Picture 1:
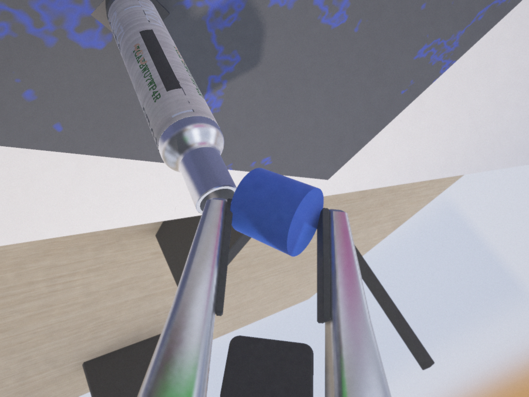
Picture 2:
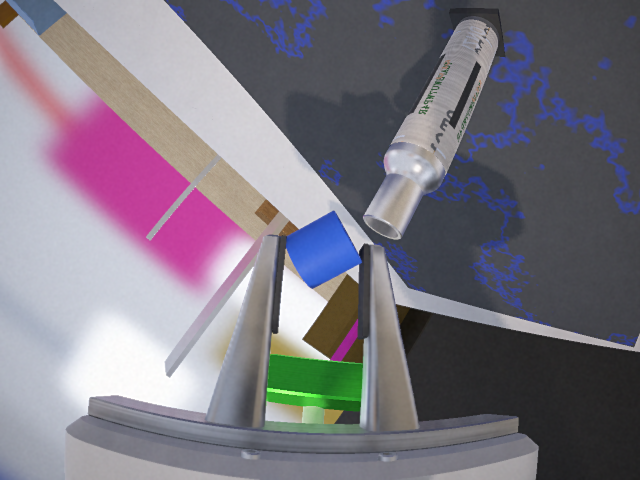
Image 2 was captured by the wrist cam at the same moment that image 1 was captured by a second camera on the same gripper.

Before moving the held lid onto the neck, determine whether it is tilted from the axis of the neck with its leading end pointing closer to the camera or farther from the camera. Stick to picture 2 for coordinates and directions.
Closer
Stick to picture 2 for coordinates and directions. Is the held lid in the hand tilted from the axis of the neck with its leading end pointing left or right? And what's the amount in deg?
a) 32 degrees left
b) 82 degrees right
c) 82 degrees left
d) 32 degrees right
d
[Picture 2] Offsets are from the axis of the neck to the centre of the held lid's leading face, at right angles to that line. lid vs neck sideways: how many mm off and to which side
8 mm, left
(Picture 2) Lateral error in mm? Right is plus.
-8 mm
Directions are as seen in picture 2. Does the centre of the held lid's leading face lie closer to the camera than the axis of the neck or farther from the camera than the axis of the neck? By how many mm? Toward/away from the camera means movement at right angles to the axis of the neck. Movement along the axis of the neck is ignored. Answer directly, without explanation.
5 mm farther
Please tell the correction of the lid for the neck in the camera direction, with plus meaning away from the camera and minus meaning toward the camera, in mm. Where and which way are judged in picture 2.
-5 mm
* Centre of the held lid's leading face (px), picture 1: (250, 199)
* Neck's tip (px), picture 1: (218, 201)
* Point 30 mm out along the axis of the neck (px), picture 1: (257, 286)
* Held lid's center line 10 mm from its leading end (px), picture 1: (279, 211)
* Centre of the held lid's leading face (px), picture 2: (348, 236)
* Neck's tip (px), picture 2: (381, 228)
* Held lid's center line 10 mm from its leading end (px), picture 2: (322, 250)
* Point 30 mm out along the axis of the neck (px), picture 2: (335, 310)
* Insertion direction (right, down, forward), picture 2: [0.51, -0.84, 0.20]
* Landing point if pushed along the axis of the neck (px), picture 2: (358, 219)
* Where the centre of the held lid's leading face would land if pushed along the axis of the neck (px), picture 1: (241, 183)
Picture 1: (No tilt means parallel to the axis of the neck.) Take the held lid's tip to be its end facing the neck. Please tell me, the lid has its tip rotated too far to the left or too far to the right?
Too far to the left.
